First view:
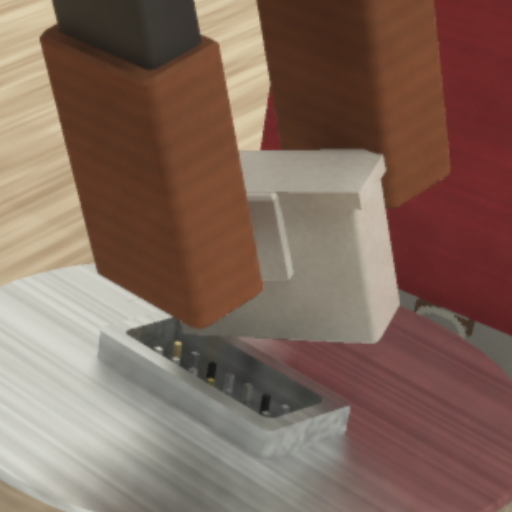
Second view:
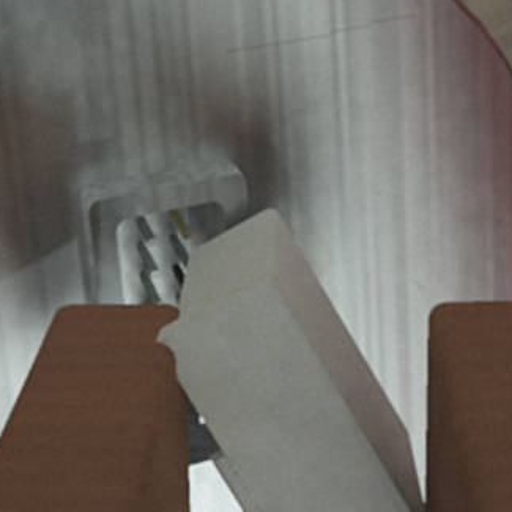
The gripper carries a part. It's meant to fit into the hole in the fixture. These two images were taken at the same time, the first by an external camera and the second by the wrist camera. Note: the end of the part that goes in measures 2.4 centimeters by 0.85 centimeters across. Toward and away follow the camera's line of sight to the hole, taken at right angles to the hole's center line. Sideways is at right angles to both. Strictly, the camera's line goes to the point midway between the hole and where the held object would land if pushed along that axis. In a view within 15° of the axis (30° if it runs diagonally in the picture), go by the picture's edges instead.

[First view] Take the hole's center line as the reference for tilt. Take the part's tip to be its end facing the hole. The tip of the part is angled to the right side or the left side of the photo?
It is angled to the right side.

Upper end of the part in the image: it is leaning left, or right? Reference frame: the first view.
left

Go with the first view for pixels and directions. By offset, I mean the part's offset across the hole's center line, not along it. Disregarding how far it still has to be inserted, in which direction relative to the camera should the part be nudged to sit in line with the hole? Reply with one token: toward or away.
toward

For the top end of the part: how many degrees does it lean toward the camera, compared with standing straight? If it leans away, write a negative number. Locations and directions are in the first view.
+8°

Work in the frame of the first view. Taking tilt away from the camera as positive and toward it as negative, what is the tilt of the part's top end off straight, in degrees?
-8°

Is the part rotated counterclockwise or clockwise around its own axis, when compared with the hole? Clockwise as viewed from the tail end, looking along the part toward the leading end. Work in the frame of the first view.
counterclockwise

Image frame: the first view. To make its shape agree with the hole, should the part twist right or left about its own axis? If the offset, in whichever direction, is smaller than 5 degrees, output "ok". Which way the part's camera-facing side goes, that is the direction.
left

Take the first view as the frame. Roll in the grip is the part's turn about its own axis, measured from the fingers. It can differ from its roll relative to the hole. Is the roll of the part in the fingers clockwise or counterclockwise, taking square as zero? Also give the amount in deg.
29 degrees counterclockwise
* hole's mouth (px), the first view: [222, 365]
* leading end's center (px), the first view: [290, 320]
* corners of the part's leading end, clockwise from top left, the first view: [208, 296], [402, 303], [378, 345], [181, 336]
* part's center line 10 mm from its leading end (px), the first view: [275, 244]
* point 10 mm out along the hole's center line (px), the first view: [234, 283]
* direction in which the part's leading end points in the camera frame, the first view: [0.24, 0.76, 0.60]
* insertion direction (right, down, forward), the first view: [-0.08, 0.84, 0.54]
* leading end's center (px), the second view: [300, 346]
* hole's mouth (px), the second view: [183, 341]
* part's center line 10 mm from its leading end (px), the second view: [303, 400]
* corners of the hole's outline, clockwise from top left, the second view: [115, 220], [223, 199], [244, 451], [144, 478]
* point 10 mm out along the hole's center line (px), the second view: [214, 404]
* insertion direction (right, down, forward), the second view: [-0.33, -0.26, 0.91]
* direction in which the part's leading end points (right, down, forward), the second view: [-0.02, -0.16, 0.99]
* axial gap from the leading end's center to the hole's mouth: 3.8 mm
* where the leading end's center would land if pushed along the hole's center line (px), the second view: [286, 325]
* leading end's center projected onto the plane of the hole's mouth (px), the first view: [285, 349]
